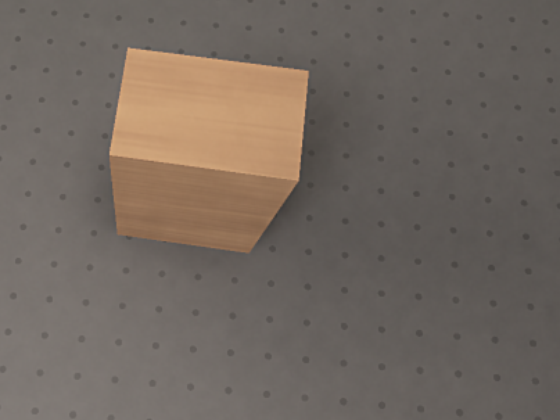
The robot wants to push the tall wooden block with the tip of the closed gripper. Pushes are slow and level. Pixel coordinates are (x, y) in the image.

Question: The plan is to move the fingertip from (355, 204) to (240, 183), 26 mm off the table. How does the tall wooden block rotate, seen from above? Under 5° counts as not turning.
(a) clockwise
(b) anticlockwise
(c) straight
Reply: c
